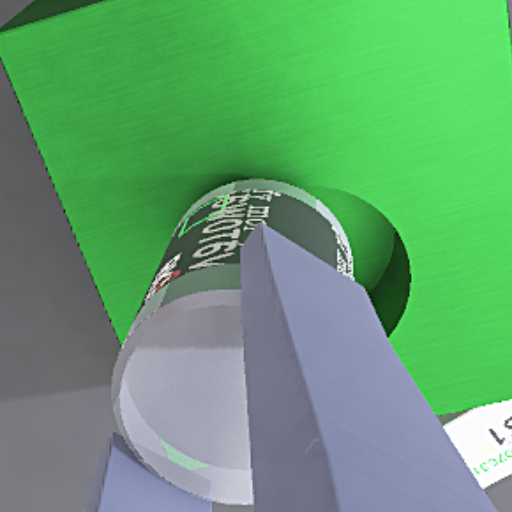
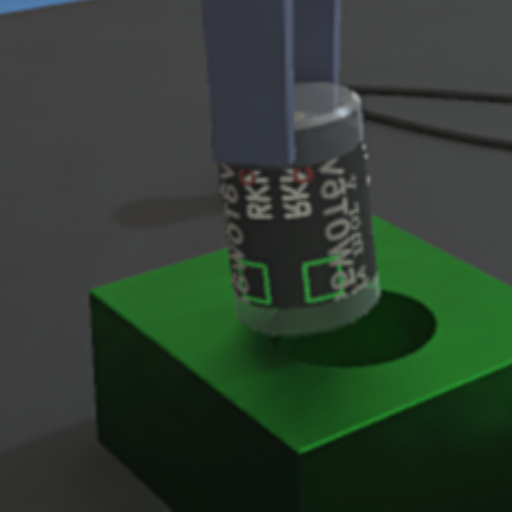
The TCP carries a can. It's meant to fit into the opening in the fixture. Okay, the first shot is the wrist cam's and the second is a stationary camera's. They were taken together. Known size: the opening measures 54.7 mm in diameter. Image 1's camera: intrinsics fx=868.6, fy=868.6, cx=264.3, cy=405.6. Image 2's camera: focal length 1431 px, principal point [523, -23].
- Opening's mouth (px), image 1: [306, 287]
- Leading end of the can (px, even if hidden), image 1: [260, 267]
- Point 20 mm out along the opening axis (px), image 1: [310, 323]
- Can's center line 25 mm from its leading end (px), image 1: [252, 309]
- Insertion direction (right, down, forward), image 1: [-0.01, -0.56, 0.83]
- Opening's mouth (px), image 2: [352, 325]
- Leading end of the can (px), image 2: [308, 306]
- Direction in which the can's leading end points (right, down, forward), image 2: [0.07, 0.97, 0.22]
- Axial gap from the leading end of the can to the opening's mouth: 5.6 mm
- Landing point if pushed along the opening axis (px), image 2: [308, 322]
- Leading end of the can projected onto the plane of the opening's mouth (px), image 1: [260, 258]

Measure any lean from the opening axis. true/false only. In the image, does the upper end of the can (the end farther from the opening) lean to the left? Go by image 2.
true

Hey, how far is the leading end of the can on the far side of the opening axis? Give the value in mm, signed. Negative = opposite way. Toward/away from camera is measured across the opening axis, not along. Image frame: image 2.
3.8

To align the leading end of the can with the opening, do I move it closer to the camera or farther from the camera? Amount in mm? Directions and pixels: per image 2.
3.8 mm closer

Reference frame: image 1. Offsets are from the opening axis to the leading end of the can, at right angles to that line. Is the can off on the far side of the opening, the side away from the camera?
No

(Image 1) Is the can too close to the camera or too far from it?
Too close

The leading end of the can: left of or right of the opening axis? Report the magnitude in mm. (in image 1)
11.4 mm left

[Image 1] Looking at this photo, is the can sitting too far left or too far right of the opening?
It's sitting too far left.
